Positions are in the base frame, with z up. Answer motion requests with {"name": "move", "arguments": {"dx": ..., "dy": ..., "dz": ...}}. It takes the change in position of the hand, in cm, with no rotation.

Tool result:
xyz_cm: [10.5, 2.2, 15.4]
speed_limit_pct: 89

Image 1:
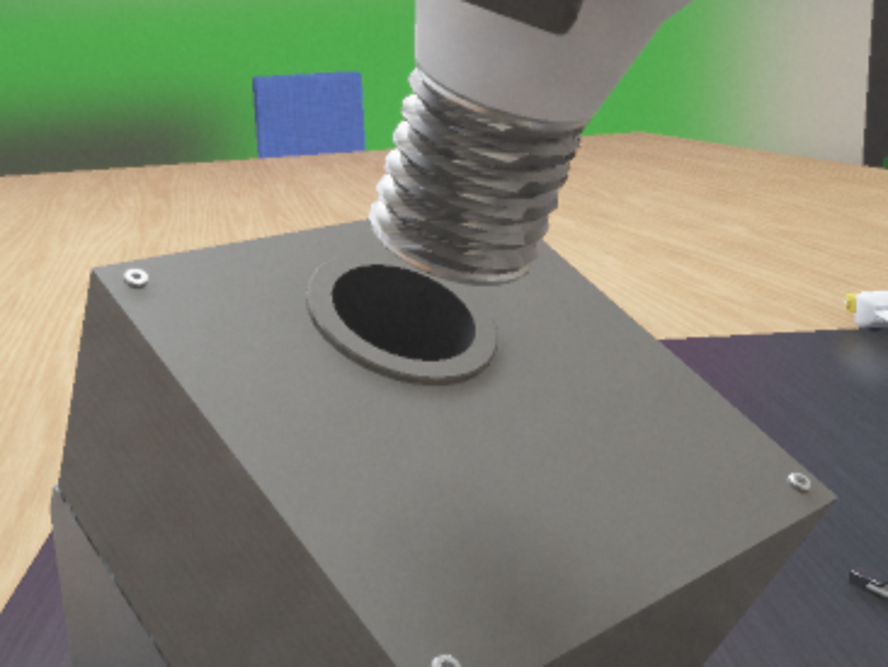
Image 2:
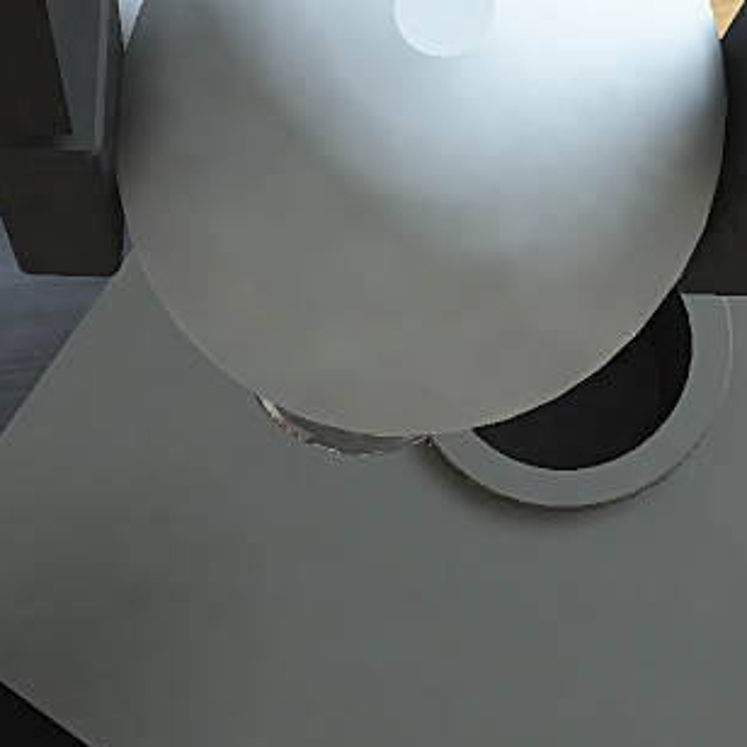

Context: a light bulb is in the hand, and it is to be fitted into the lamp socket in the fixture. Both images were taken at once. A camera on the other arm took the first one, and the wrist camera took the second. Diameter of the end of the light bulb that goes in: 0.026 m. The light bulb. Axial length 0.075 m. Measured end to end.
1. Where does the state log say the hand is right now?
[10.5, 2.2, 15.4]
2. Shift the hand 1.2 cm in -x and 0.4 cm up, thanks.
{"name": "move", "arguments": {"dx": -1.2, "dy": 0.0, "dz": 0.4}}
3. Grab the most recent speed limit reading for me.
89%
